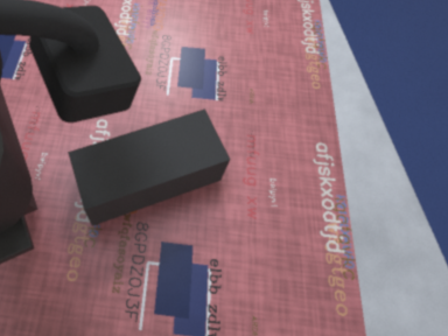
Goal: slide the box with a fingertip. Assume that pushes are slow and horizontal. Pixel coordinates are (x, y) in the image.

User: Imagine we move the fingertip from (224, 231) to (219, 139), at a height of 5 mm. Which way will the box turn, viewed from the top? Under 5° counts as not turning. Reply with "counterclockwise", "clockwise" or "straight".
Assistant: counterclockwise

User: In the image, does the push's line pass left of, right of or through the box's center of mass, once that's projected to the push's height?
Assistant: Right of it

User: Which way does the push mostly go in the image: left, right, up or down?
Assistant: up
